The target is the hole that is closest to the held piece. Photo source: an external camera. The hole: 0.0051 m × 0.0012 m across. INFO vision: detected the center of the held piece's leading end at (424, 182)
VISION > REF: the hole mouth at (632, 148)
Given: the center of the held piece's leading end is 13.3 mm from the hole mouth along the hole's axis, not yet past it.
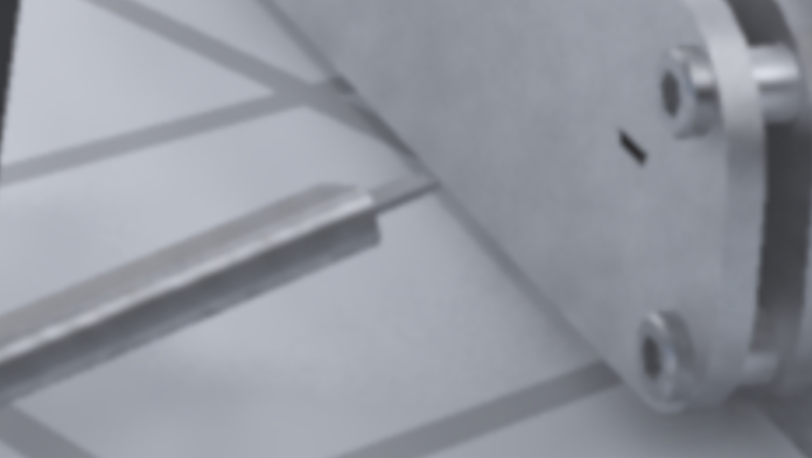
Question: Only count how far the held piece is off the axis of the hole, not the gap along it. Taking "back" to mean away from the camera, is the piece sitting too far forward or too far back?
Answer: too far back
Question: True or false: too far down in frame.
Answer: True
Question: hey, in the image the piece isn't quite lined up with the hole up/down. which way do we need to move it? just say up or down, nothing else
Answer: up
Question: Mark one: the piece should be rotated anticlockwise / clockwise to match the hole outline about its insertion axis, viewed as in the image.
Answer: clockwise
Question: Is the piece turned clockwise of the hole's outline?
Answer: No.
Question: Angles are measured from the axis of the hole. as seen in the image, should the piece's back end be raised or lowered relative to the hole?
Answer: it should be raised.
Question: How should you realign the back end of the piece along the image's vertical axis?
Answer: Tilt it up
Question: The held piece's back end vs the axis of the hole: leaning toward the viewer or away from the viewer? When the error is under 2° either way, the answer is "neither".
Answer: toward
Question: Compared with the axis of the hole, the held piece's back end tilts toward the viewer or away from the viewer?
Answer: toward
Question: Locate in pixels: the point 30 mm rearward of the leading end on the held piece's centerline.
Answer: (29, 348)
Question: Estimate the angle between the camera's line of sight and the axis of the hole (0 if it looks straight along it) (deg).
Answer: 67°
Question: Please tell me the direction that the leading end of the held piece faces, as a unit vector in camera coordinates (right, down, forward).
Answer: [0.75, -0.27, 0.60]
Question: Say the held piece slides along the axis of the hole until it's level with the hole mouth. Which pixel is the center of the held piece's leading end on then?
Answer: (609, 162)
